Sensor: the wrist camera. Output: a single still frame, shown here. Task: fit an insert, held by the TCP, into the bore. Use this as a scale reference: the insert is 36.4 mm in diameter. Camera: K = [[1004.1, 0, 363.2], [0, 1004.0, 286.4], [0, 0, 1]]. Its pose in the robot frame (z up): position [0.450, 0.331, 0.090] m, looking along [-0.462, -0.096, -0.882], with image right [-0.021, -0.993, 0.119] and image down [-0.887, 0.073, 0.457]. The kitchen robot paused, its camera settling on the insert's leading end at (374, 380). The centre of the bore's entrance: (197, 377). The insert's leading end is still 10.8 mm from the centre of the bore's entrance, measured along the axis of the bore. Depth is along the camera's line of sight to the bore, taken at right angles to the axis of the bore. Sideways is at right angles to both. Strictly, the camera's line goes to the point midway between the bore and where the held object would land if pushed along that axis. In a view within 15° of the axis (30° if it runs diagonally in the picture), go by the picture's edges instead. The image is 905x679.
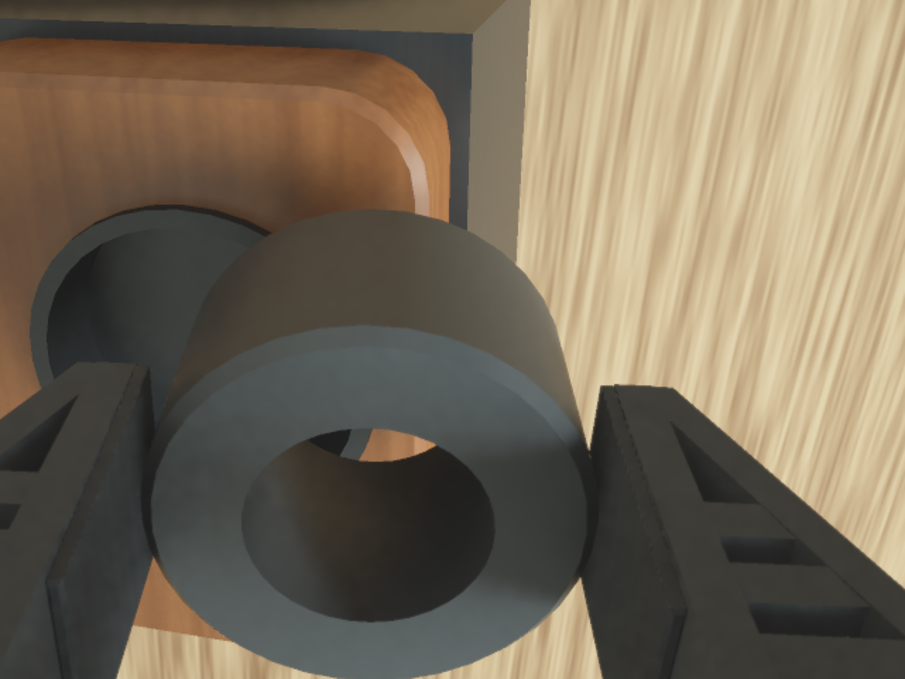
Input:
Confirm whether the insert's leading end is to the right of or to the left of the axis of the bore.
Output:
Right
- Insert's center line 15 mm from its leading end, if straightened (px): (336, 475)
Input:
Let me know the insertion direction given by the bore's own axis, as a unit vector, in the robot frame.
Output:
[0.00, -0.34, -0.94]
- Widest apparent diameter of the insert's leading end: 374 px
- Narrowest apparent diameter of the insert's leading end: 312 px
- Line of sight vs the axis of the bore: 40°
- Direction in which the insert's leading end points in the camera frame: [0.03, -0.48, 0.88]
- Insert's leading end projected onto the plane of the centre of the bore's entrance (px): (395, 325)
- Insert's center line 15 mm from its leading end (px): (370, 479)
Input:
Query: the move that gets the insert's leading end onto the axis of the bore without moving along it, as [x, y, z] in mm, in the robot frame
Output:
[-9.5, 22.1, -7.9]
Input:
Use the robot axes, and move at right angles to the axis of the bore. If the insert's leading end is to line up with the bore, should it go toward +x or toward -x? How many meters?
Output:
0.009 m -x
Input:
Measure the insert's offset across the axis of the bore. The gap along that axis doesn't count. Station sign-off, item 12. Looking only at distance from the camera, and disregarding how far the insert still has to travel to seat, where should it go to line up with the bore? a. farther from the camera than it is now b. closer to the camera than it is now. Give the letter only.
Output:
a
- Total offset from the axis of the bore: 0.025 m
